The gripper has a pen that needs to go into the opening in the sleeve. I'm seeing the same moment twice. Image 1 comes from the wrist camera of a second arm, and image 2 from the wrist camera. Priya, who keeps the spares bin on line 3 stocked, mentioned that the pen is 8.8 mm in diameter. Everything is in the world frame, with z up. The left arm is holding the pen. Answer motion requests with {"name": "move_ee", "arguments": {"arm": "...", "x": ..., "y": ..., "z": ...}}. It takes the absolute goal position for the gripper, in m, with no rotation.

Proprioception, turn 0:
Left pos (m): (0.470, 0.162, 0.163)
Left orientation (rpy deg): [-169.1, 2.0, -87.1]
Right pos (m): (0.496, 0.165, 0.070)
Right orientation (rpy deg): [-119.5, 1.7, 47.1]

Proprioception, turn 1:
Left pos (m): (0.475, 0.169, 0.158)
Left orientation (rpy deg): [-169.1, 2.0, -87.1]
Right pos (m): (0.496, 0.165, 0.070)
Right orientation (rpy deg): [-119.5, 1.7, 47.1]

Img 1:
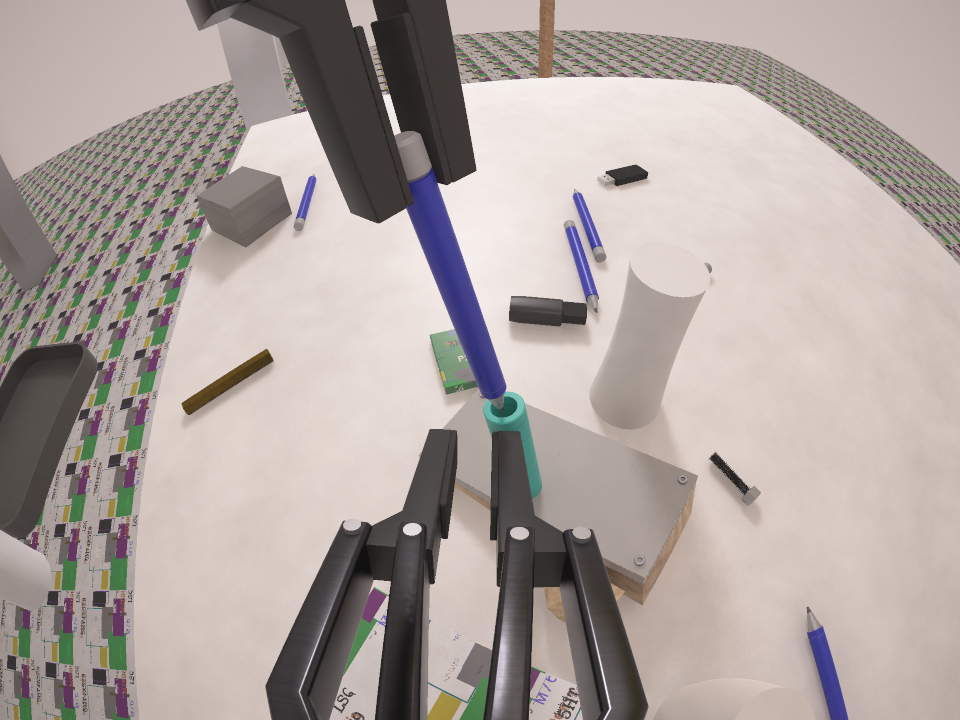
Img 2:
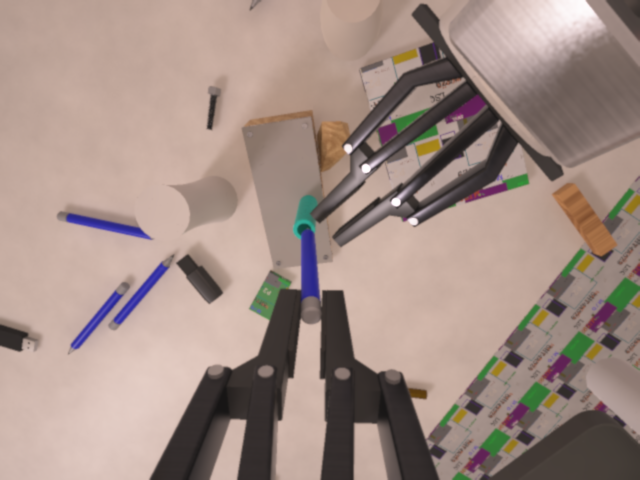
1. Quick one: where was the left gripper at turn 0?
(0.470, 0.162, 0.163)
